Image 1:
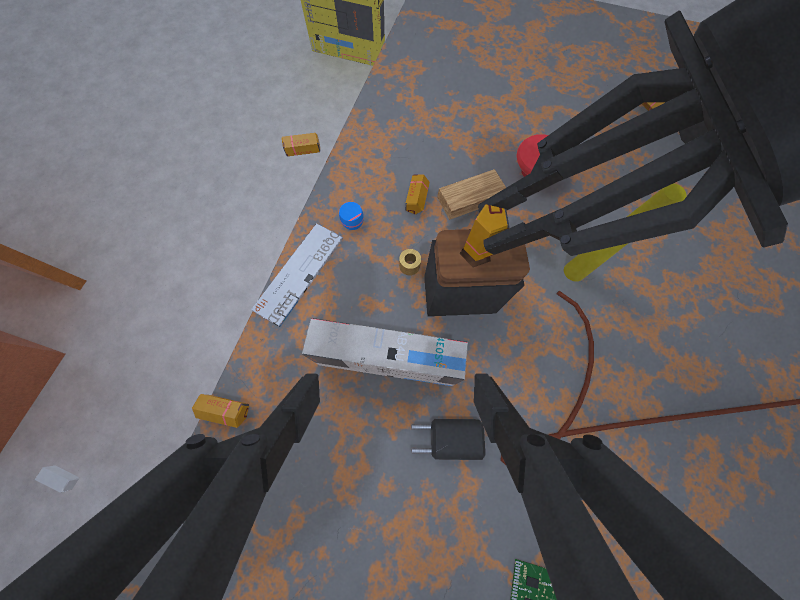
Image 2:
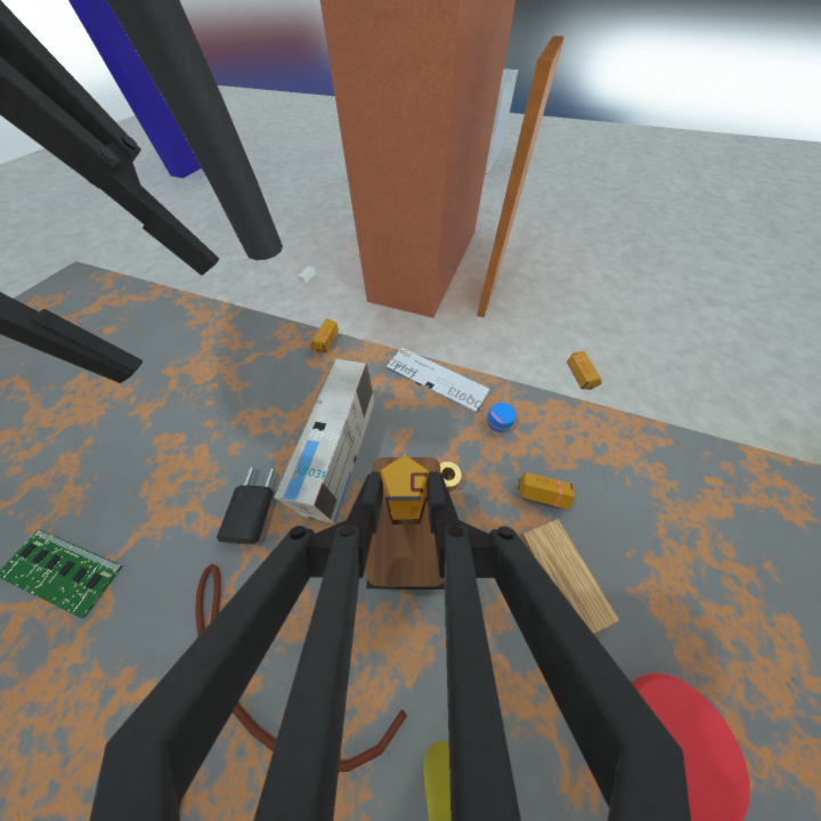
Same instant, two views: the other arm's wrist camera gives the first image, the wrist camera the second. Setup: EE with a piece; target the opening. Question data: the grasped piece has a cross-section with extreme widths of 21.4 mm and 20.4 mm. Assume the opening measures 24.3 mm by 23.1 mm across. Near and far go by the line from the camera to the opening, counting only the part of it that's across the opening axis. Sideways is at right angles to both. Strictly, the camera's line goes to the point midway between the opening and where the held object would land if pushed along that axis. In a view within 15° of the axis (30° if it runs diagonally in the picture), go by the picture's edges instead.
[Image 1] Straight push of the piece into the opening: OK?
Yes. It's lined up and straight, so slide it straight in.
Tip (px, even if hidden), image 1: [478, 248]
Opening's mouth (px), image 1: [476, 252]
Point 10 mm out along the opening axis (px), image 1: [479, 246]
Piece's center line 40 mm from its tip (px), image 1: [493, 217]
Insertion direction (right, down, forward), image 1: [-0.01, 0.33, 0.94]
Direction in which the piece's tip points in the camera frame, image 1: [-0.01, 0.33, 0.94]
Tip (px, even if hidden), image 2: [405, 502]
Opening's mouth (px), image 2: [406, 505]
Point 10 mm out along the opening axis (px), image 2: [405, 500]
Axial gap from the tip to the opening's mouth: 6.8 mm
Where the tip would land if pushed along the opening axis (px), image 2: [406, 505]
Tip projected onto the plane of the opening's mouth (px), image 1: [476, 252]
